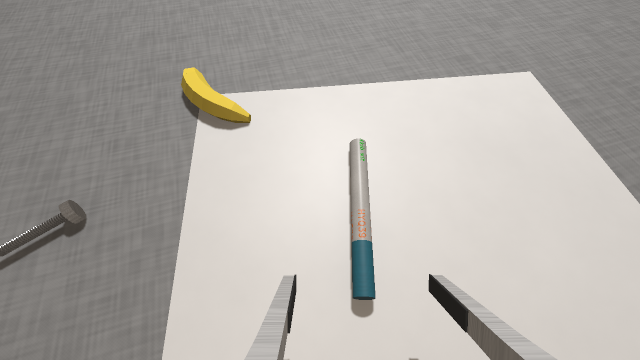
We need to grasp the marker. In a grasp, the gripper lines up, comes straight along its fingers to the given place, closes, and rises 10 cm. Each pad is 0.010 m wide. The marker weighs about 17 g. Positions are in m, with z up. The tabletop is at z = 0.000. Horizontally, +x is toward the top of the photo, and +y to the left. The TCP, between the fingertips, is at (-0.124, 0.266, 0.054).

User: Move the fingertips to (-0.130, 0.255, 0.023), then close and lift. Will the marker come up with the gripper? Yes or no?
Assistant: No

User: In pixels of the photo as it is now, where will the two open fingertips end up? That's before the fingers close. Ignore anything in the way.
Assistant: (314, 301) and (429, 301)

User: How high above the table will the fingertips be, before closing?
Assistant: 0.023 m

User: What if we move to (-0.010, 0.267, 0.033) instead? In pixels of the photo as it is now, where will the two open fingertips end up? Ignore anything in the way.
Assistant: (302, 147) and (390, 147)

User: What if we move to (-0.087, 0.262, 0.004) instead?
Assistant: (306, 246) and (400, 246)

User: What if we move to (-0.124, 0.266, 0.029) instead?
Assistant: (298, 290) and (414, 290)

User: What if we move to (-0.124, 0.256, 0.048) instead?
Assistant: (312, 285) and (440, 284)

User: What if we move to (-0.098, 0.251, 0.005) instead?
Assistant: (320, 260) and (417, 260)

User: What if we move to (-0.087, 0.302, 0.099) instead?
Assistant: (220, 184) and (371, 185)

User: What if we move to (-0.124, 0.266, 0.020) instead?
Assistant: (299, 293) and (410, 292)
